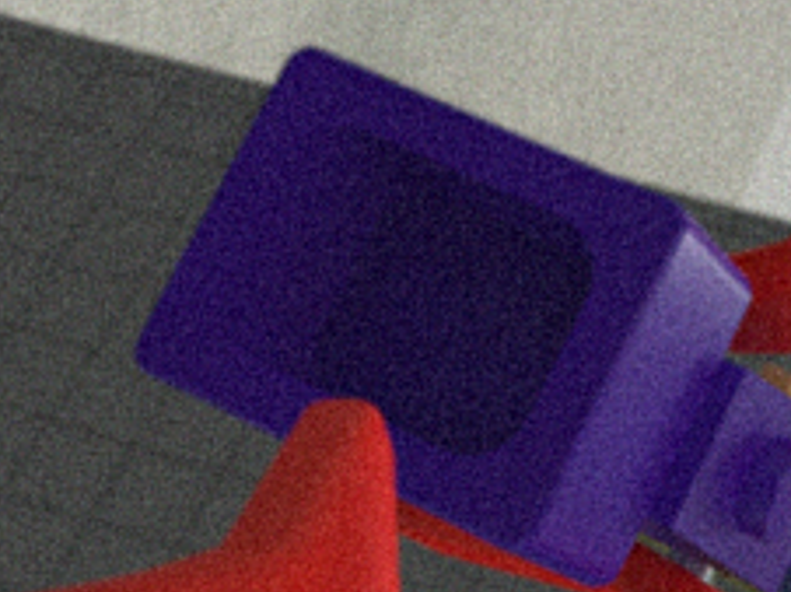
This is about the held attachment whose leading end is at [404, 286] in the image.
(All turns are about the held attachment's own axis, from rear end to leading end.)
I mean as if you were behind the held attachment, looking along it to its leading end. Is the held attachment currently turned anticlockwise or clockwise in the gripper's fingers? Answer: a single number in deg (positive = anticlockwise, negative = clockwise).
10
